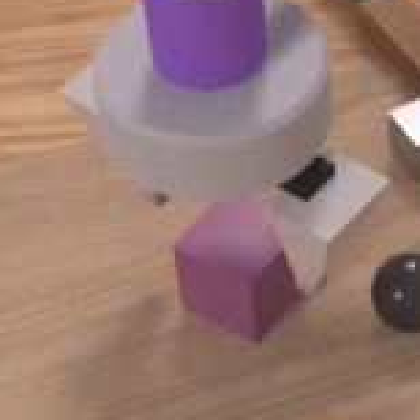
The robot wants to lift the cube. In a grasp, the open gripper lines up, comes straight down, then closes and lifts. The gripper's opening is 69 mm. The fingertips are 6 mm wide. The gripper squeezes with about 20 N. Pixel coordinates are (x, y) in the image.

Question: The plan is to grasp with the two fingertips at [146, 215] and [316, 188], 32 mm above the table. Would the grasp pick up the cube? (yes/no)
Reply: no
